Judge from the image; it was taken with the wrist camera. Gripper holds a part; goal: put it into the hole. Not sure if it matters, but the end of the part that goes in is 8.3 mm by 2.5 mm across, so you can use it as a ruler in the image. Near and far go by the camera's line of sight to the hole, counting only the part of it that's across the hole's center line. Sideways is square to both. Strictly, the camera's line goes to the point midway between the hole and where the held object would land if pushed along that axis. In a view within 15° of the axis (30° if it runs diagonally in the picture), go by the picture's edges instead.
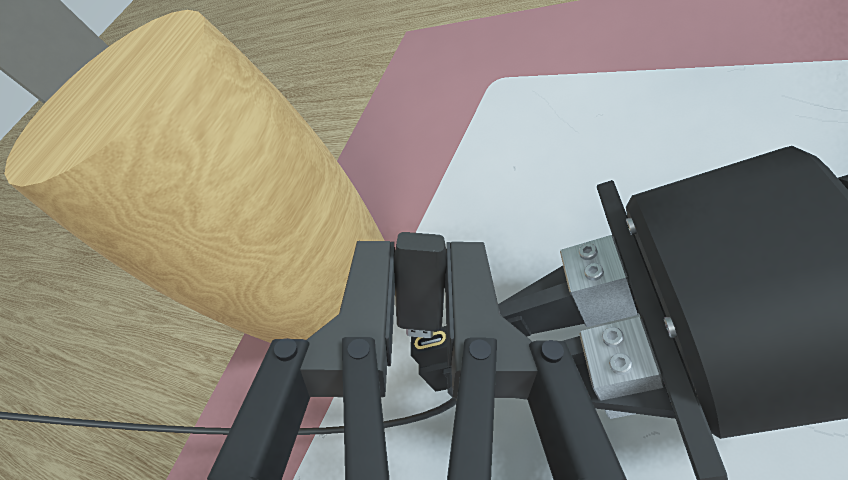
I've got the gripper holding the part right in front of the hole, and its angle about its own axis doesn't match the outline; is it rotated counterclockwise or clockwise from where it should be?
It's rotated 5.3° clockwise from where it should be.
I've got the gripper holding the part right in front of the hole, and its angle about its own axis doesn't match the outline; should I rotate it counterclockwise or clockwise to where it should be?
Rotate it 5.3° counterclockwise.
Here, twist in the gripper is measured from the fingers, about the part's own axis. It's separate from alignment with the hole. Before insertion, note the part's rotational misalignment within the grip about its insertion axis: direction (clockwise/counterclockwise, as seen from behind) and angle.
Clockwise, 5.3°
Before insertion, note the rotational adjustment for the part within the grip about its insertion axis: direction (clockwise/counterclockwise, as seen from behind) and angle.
Counterclockwise, 5.3°
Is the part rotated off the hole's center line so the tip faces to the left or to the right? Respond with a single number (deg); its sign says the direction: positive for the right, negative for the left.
-20.4
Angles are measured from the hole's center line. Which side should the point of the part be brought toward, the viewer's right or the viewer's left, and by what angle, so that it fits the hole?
The viewer's right, 20.4°
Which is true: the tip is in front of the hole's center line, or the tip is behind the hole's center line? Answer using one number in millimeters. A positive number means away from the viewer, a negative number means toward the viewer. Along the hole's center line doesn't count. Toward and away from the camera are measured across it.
-0.5
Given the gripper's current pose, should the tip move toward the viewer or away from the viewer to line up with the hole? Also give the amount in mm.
0.5 mm away
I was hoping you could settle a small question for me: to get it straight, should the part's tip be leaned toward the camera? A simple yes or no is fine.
Yes
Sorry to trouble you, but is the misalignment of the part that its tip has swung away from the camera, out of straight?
Yes
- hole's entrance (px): (430,340)
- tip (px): (419,334)
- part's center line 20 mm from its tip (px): (420,295)
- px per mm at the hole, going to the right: 3.2
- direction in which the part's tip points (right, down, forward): [-0.02, 0.68, 0.73]
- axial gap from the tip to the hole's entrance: 6.0 mm
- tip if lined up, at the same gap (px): (421,330)
